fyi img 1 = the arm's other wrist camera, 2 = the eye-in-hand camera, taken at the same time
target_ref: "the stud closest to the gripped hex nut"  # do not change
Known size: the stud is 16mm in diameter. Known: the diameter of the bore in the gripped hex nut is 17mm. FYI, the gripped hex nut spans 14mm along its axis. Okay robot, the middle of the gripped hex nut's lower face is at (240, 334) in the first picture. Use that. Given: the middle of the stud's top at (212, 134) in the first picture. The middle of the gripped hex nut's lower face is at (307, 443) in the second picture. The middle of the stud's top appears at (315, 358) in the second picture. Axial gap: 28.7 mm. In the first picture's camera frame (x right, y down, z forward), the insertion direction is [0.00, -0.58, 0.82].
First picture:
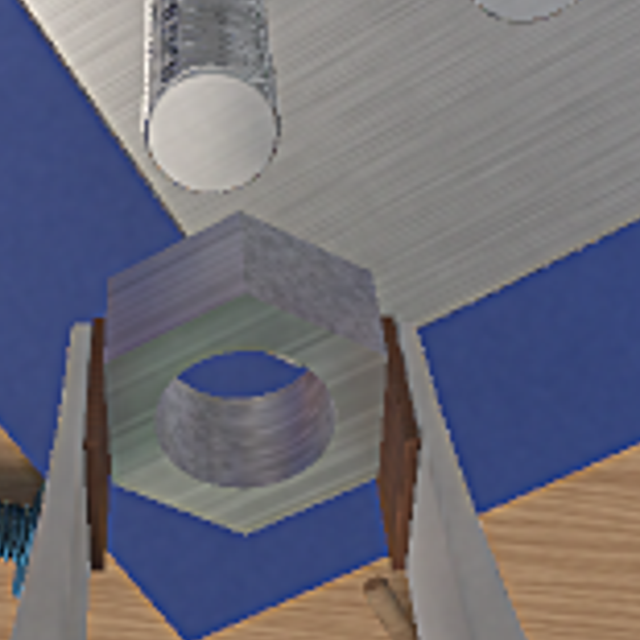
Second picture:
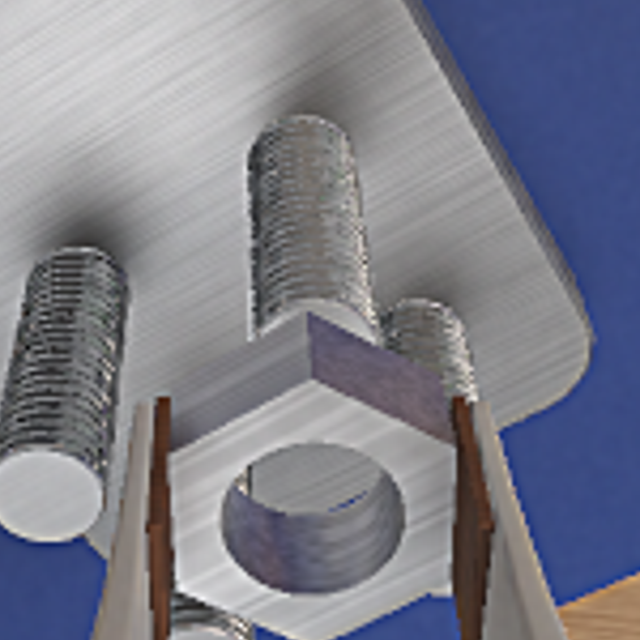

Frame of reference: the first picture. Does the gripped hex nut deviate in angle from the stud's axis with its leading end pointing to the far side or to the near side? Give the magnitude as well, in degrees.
near side, 5 deg
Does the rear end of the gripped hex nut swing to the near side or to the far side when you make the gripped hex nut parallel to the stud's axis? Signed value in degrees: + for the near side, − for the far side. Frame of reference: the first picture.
+5
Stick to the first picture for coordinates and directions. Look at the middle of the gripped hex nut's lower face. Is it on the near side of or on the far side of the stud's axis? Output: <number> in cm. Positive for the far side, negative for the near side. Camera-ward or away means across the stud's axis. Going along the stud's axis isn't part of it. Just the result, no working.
+0.86
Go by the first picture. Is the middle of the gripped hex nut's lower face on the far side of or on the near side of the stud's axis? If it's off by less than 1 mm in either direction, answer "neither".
far side
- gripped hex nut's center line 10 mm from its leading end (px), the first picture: (243, 397)
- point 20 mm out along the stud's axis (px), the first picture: (216, 218)
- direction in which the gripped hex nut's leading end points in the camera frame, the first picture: [-0.01, -0.64, 0.77]
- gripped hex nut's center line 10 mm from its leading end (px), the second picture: (311, 499)
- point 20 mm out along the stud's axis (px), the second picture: (323, 459)
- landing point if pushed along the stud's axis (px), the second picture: (297, 295)
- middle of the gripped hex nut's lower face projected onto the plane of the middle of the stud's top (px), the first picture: (230, 200)
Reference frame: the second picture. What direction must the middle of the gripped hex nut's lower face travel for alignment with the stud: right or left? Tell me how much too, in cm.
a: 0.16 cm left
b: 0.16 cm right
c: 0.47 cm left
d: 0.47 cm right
b
